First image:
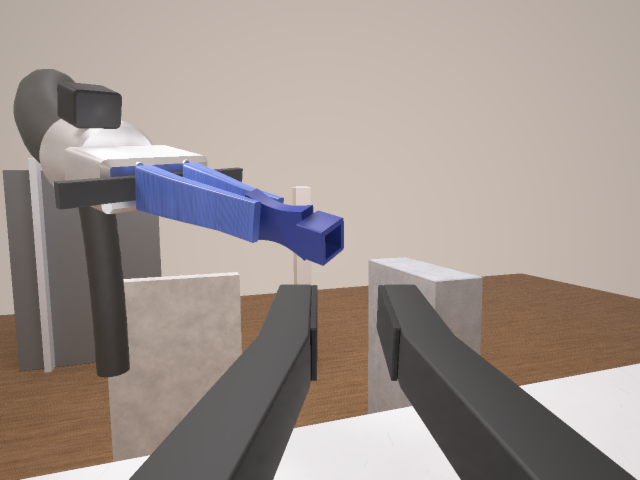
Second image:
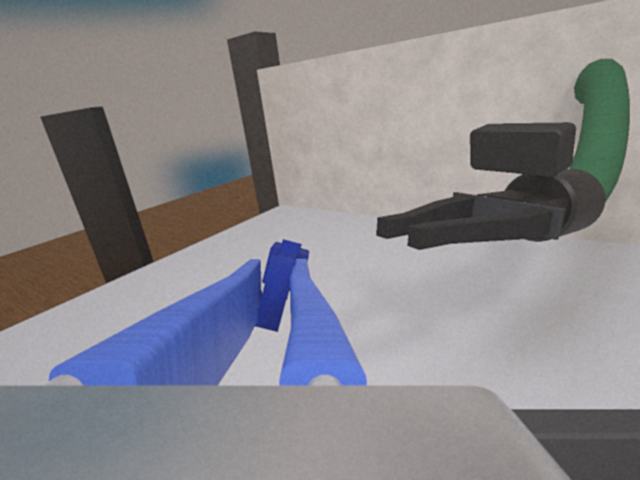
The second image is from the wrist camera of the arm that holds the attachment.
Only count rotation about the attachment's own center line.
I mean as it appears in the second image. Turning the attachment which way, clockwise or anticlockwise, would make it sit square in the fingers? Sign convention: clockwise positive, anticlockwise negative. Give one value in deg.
-15.0

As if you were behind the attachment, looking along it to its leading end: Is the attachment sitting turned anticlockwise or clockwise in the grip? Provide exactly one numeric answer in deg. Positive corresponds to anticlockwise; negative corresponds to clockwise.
-15.0
